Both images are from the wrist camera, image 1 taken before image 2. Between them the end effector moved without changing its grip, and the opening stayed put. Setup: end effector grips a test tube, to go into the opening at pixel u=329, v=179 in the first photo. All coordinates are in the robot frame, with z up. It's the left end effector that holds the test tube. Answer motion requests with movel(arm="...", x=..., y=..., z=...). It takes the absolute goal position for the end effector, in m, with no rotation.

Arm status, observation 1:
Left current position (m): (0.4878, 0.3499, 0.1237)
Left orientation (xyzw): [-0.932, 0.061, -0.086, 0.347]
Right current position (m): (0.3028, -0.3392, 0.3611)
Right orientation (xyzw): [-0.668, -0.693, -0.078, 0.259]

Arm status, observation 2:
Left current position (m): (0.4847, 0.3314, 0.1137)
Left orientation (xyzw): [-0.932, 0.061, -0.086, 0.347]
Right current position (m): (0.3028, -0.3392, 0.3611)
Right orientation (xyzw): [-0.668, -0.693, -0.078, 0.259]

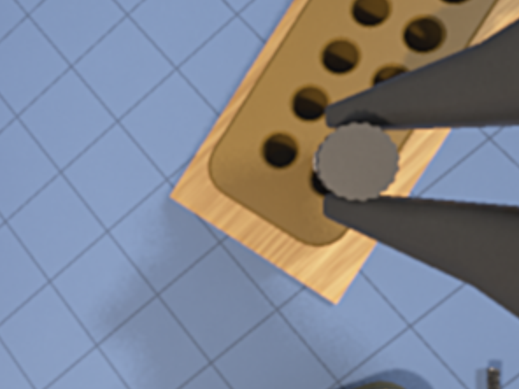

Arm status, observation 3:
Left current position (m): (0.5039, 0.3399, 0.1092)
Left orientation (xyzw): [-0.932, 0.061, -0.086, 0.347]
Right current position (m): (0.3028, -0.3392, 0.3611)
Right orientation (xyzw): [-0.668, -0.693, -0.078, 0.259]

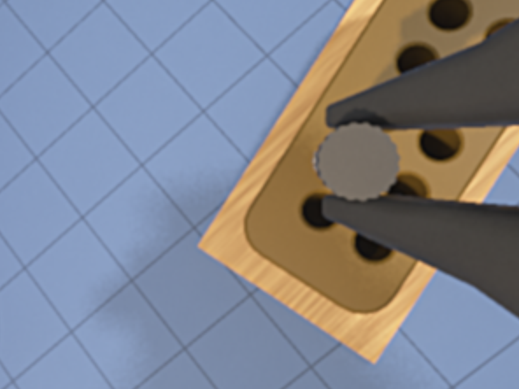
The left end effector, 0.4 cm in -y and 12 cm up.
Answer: movel(arm="left", x=0.5039, y=0.3359, z=0.2292)
